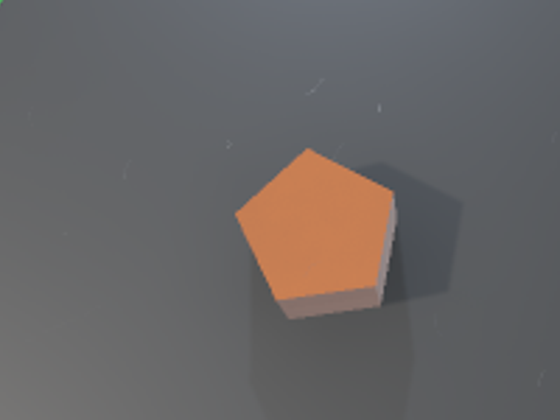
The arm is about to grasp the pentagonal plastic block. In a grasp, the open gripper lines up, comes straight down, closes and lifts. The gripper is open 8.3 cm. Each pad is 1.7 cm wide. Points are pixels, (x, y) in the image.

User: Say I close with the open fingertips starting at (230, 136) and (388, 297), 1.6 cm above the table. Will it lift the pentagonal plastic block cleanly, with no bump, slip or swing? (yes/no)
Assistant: yes
